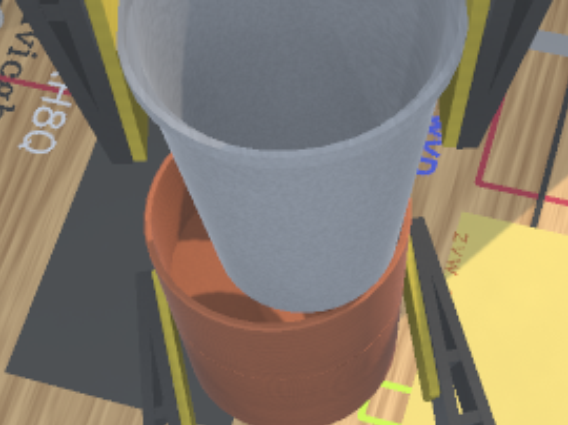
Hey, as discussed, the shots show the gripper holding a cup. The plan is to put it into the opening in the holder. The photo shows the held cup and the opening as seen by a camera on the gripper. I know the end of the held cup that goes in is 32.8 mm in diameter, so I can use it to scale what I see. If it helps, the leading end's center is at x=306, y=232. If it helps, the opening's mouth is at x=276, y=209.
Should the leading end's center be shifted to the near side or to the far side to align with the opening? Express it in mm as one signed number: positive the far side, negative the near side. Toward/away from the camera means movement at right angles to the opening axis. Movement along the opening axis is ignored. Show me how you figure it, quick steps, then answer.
Leading end at x=306, y=232, opening at x=276, y=209
Gap along the axis ≈ 0.2 mm
Pushed straight in, it lands at x=306, y=232
Its miss has a component of 26.3 px to the near side
Scale that way ≈ 4.71 px/mm
Offset = 26.3 / 4.71 = 5.6 mm
Final answer: 5.6

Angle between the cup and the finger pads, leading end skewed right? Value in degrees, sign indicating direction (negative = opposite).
2
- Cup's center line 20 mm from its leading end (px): x=300, y=156
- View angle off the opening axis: 36 degrees
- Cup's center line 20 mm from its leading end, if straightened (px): x=300, y=156
